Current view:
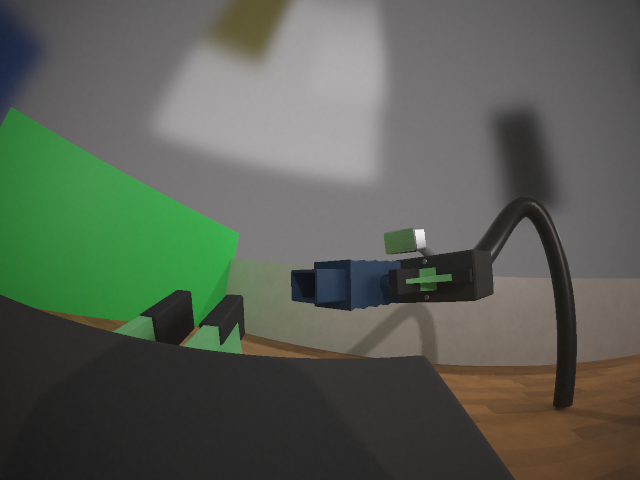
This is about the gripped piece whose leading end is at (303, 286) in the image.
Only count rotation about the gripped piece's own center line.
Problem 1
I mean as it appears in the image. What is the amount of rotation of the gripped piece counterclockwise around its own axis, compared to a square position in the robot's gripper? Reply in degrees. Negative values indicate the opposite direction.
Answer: -2
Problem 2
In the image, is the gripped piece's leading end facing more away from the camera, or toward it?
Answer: toward
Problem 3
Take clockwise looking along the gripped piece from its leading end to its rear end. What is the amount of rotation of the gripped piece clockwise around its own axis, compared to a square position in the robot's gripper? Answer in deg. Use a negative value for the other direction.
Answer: +2
